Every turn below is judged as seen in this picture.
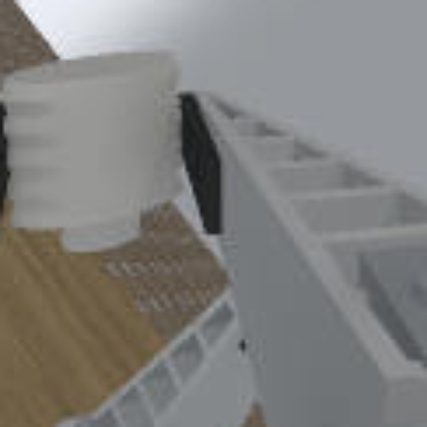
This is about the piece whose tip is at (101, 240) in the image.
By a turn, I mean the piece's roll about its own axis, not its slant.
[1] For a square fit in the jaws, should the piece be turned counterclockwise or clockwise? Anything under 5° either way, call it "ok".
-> Clockwise
